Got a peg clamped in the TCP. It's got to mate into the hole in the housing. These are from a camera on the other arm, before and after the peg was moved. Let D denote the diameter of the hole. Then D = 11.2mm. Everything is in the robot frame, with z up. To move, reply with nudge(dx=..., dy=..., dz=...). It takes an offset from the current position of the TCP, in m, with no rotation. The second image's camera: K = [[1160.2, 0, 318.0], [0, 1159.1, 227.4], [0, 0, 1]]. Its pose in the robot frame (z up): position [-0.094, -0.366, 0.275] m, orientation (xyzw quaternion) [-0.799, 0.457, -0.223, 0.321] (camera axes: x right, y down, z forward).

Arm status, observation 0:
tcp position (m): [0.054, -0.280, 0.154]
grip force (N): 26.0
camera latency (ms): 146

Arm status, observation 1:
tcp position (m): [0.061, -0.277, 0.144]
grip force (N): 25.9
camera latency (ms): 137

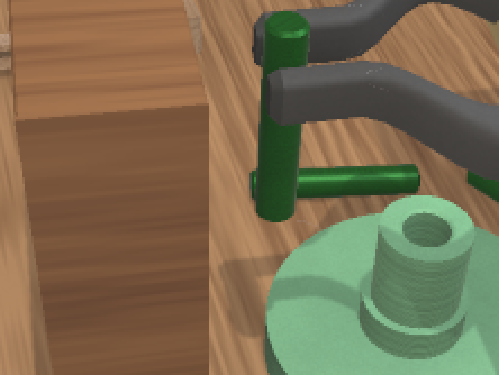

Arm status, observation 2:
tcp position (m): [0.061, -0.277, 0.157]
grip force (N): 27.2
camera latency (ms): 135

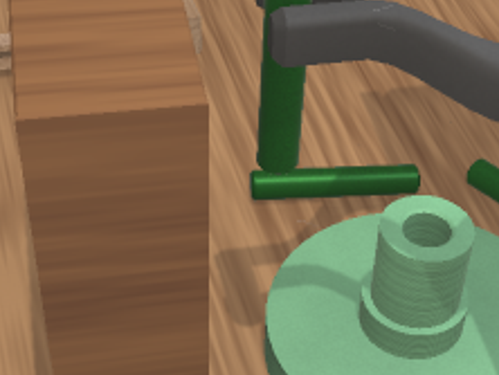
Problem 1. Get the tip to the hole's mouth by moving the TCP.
nudge(dx=0.022, dy=-0.027, dz=-0.023)
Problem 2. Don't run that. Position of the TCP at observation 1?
[0.061, -0.277, 0.144]
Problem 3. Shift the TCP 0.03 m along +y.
nudge(dx=0.000, dy=0.030, dz=0.000)
